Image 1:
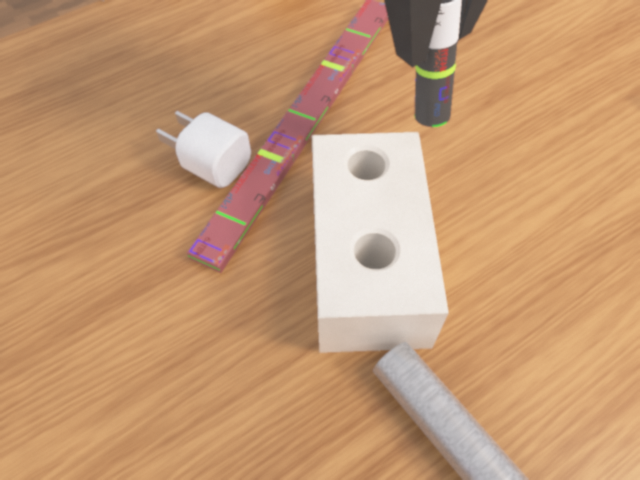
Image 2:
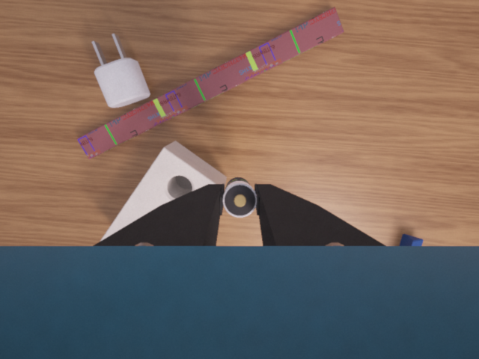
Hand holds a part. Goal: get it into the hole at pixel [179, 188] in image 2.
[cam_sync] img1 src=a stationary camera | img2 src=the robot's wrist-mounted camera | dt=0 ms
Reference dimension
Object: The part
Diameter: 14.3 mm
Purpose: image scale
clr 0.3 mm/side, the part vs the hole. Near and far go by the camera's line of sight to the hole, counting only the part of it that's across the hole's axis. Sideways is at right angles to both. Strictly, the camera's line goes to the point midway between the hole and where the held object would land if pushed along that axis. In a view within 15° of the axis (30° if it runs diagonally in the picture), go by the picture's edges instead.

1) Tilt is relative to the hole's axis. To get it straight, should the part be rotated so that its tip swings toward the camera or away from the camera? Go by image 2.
Toward the camera
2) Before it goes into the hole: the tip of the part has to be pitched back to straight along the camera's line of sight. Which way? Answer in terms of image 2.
Toward the lens
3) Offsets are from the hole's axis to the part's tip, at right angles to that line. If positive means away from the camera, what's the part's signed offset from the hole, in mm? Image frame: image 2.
-12.3 mm
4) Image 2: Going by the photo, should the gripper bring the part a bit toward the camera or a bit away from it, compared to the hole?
A bit away from the camera, 12.3 mm.
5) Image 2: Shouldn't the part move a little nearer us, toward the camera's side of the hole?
No
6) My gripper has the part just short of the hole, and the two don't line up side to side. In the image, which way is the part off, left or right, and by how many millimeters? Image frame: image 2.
Right, 32.0 mm
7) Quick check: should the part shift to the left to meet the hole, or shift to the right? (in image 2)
It should shift to the left.
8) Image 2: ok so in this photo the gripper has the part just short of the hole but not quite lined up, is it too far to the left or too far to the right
too far to the right
